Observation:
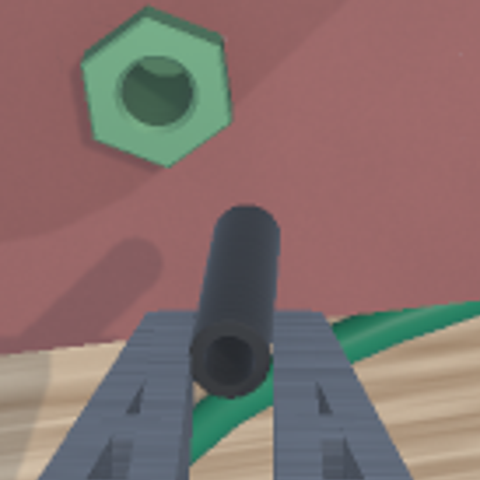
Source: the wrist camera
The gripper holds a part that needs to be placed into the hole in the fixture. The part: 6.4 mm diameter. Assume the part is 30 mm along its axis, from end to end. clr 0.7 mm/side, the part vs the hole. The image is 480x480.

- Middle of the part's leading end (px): [246, 237]
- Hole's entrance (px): [156, 95]
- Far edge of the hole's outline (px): [153, 128]
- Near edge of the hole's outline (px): [159, 61]
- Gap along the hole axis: 0.0266 m
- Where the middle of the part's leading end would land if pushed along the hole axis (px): [249, 135]
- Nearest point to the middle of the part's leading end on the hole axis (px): [138, 191]

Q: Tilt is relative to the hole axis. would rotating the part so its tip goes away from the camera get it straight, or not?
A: no

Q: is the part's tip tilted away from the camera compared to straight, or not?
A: yes

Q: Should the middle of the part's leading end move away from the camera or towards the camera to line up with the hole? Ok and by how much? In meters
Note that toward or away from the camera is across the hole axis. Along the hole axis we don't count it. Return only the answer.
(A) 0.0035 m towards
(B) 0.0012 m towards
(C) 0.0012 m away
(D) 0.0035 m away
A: A

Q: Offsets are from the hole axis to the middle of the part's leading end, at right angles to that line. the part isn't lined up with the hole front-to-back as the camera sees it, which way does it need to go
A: forward, toward the camera

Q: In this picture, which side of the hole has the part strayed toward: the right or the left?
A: It has strayed toward the right.
